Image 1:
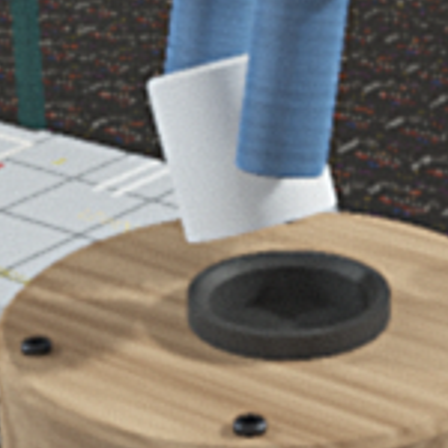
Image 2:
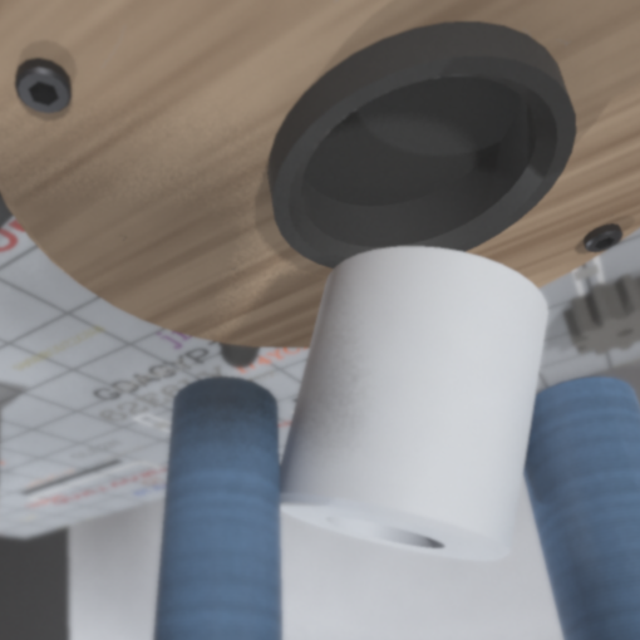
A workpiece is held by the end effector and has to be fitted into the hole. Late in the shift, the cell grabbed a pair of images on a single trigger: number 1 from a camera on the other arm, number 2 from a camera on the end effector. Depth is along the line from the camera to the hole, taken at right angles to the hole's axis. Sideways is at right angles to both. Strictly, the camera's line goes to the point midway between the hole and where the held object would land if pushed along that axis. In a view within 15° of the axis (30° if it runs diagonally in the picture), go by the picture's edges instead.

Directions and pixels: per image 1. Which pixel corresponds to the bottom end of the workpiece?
(261, 221)
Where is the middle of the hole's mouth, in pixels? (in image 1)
(288, 290)
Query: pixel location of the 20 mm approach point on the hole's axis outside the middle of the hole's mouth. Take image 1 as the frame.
(287, 196)
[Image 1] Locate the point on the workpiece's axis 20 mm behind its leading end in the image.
(235, 121)
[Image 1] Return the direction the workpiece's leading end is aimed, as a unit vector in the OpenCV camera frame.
[0.25, 0.97, 0.03]
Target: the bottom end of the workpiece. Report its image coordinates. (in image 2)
(431, 306)
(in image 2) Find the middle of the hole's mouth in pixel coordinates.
(418, 187)
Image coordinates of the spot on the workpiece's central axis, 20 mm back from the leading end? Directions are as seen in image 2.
(402, 444)
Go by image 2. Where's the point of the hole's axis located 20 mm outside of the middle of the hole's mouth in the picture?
(449, 313)
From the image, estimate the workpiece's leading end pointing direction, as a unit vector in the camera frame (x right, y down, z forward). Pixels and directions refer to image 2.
[0.25, -0.94, 0.23]
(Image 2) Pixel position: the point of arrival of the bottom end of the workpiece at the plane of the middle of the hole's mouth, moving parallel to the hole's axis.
(409, 213)
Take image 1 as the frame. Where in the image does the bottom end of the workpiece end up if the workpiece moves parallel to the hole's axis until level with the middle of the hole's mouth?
(262, 294)
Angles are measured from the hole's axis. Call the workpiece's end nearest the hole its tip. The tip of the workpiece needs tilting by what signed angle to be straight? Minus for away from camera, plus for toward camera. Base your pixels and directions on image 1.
-17°
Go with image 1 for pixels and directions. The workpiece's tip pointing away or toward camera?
toward
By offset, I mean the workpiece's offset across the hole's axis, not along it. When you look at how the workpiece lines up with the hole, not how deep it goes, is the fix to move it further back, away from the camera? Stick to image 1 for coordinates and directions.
Yes
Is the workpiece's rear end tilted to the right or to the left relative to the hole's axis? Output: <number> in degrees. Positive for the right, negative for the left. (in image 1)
-13
